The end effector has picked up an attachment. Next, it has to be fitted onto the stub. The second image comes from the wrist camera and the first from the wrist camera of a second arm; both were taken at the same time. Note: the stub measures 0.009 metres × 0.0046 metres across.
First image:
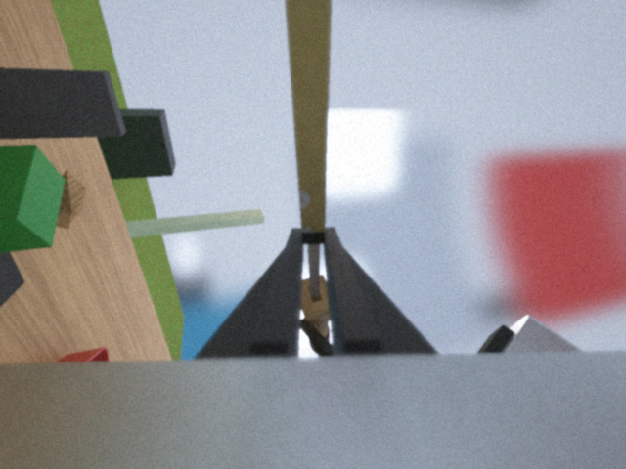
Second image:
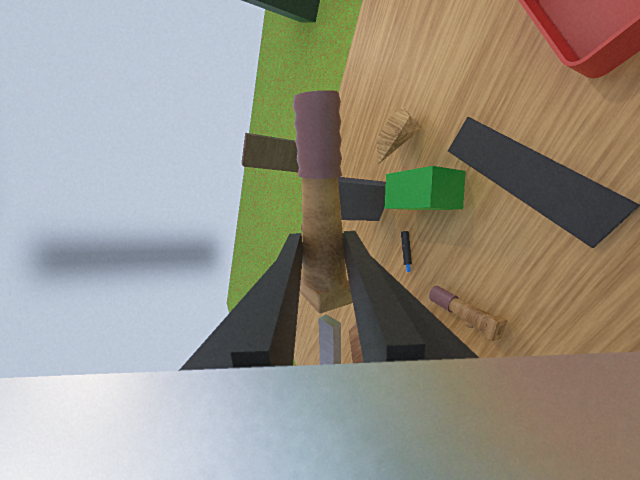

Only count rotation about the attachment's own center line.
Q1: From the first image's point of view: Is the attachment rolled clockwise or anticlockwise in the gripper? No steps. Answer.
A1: clockwise
